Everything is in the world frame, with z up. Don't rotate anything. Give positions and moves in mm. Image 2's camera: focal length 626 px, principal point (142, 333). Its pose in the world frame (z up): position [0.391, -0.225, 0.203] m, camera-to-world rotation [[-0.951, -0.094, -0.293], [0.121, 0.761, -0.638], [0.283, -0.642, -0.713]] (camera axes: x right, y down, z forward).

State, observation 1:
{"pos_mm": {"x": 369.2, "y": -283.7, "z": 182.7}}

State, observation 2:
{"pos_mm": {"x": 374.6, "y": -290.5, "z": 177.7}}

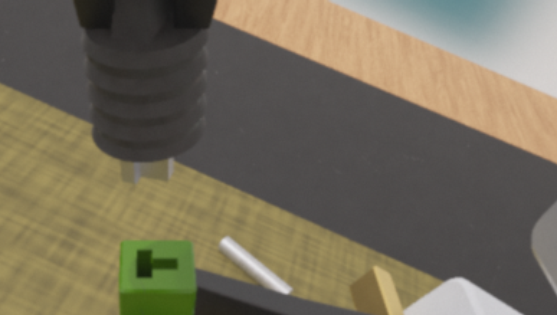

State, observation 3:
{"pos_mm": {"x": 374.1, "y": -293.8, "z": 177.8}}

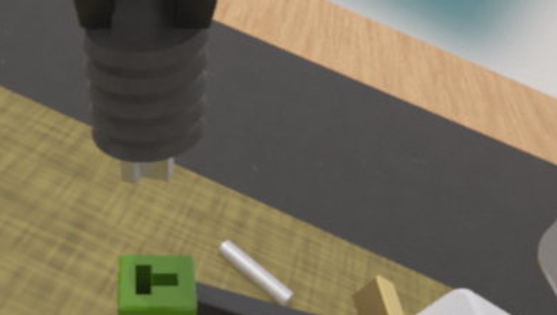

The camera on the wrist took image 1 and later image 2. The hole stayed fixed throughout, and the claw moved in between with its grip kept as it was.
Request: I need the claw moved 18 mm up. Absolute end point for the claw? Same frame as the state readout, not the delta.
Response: {"x": 374.1, "y": -293.8, "z": 195.8}
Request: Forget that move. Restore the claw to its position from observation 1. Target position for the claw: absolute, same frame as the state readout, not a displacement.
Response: {"x": 369.2, "y": -283.7, "z": 182.7}
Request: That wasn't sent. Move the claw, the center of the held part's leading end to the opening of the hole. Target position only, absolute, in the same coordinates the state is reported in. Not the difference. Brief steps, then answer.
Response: Now at {"x": 374.1, "y": -293.8, "z": 177.8}
Move by {"x": -5.1, "y": 3.7, "z": -15.0}
x: 374.1 - 5.1 = 369.0
y: -293.8 + 3.7 = -290.1
z: 177.8 - 15.0 = 162.8
Answer: {"x": 369.0, "y": -290.1, "z": 162.8}
